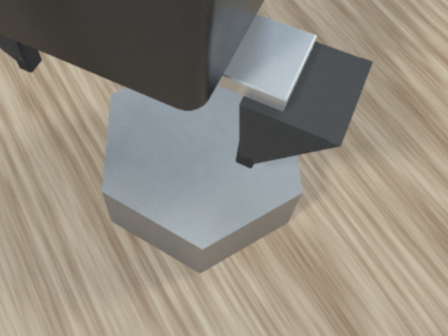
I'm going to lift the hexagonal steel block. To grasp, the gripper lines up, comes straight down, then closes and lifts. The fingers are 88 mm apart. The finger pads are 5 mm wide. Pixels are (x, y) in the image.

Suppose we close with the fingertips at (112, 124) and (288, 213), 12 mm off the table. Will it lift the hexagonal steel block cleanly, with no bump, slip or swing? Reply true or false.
false
